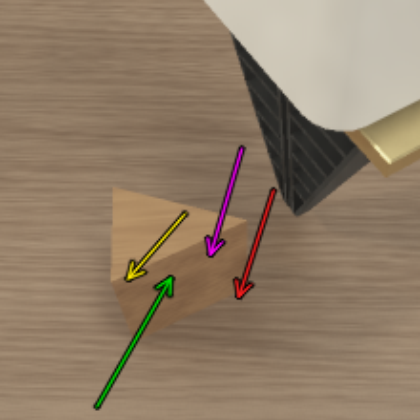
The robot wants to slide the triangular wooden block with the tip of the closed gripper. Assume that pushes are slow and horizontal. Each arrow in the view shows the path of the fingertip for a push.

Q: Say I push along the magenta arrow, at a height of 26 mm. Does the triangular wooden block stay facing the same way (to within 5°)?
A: No.
